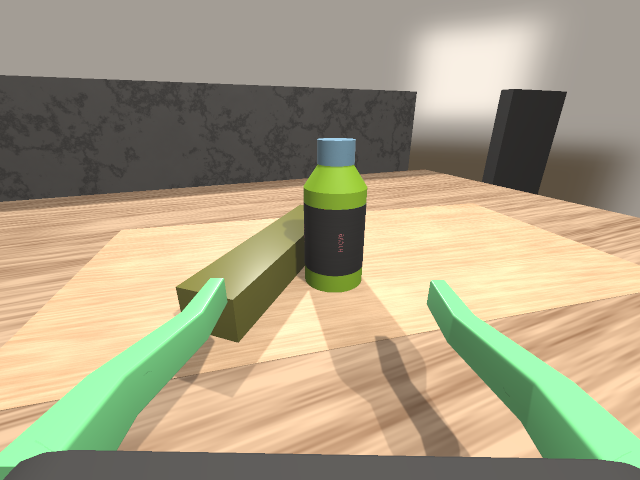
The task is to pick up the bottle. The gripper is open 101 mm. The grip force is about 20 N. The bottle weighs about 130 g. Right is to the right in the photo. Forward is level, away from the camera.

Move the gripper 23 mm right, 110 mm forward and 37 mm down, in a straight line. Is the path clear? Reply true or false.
false

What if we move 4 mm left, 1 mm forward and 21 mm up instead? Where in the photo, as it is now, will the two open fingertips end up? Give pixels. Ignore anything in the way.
(214, 251) and (426, 253)

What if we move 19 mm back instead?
(213, 314) and (443, 317)

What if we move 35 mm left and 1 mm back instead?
(155, 291) and (358, 294)
